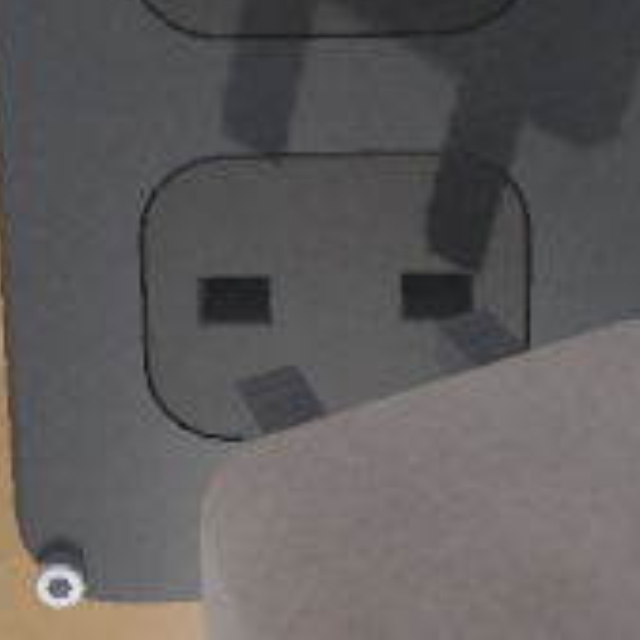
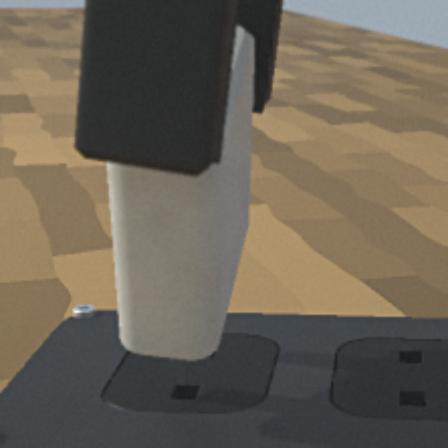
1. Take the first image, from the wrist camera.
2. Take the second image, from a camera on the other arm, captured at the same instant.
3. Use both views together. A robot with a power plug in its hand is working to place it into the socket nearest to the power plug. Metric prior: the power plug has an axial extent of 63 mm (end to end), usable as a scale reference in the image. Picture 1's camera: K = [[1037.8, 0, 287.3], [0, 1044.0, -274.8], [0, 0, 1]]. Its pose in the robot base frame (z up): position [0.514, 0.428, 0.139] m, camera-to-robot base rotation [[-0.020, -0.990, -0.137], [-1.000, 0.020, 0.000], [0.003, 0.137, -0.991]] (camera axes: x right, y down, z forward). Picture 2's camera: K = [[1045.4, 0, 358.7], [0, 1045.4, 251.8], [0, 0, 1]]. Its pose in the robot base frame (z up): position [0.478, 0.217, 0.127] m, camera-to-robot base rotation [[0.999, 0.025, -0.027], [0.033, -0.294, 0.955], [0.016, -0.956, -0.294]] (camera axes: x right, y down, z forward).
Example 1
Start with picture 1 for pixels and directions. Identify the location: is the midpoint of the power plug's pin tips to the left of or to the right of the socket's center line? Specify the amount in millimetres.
right, 2 mm
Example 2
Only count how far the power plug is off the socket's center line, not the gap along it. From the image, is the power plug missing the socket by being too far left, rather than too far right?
No
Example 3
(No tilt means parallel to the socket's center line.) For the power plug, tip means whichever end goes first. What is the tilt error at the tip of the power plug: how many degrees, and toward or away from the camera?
4° away from the camera
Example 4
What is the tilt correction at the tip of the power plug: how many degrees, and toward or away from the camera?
4° toward the camera
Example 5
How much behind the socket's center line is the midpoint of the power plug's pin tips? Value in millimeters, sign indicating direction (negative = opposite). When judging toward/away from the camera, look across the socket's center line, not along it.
1
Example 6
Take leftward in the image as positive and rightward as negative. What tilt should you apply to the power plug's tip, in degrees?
-23°
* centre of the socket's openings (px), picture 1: (336, 298)
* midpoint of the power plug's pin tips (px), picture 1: (365, 359)
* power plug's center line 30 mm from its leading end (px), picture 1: (549, 598)
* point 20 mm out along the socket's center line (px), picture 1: (347, 451)
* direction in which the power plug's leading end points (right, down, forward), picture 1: [-0.39, -0.03, 0.92]
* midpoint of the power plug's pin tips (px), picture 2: (190, 337)
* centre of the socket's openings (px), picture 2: (195, 369)
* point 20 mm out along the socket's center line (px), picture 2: (192, 281)
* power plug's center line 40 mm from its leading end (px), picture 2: (187, 185)
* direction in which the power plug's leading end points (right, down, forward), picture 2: [-0.09, 0.76, 0.64]
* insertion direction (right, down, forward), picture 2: [-0.02, 0.96, 0.29]
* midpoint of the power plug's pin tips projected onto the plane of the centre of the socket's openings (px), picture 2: (191, 373)
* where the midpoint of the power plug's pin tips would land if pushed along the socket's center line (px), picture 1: (359, 301)
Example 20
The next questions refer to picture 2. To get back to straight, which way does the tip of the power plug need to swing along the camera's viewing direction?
Toward the camera
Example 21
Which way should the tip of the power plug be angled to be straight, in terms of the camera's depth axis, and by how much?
Toward the camera, 23°
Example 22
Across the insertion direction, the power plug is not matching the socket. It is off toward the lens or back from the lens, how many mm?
Toward the lens, 2 mm.
